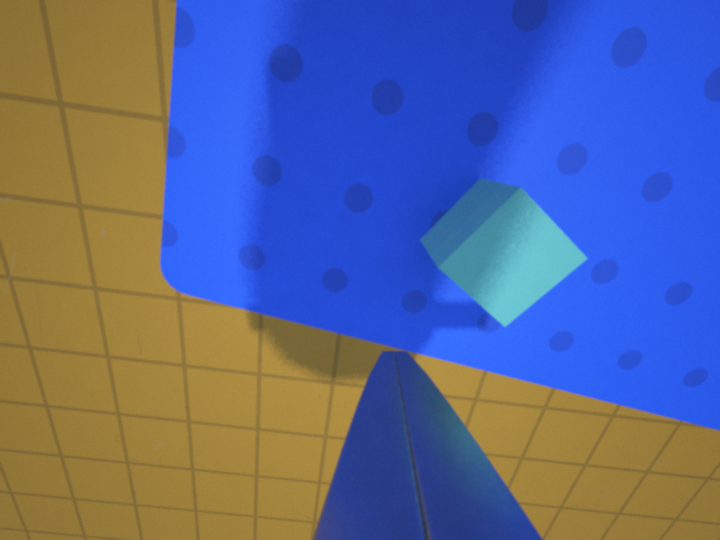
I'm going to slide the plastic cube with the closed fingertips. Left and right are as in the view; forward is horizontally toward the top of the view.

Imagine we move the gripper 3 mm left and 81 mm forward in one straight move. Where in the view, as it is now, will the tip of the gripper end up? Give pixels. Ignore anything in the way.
(392, 116)

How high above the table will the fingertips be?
28 mm

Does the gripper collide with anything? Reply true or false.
false
